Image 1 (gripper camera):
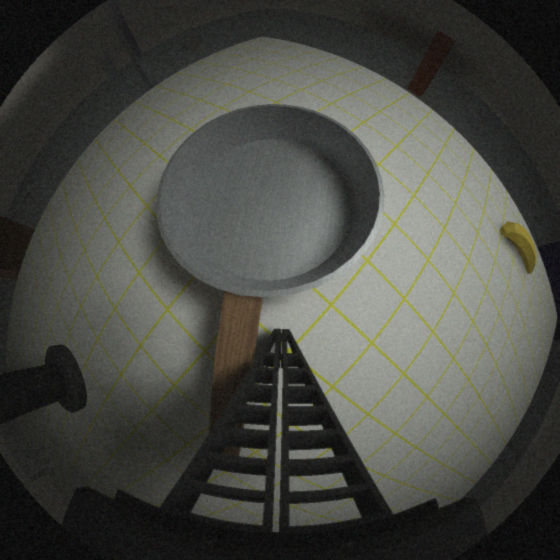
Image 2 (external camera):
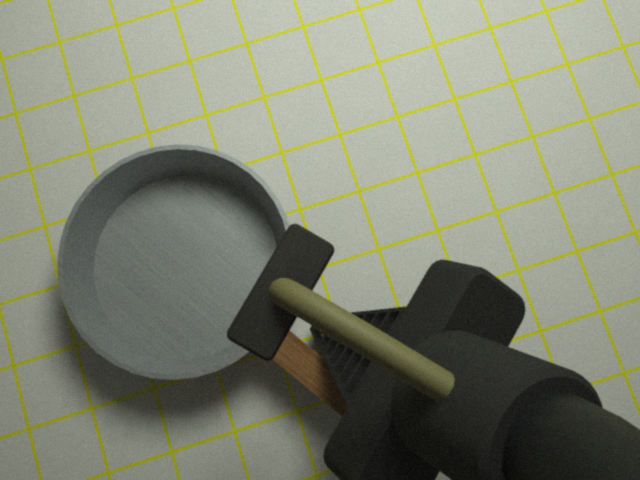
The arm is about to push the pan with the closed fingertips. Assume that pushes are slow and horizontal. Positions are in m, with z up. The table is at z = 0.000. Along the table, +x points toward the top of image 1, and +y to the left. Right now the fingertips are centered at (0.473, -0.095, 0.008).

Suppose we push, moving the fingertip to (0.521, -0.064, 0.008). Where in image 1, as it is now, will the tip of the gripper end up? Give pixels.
(239, 263)

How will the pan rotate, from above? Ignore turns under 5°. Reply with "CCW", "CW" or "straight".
CW
